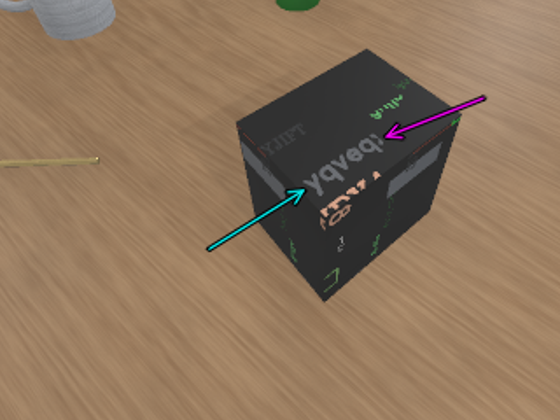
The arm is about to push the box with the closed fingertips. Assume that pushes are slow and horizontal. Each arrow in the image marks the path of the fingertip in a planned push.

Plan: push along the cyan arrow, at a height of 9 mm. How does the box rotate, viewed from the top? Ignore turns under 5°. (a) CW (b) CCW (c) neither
a
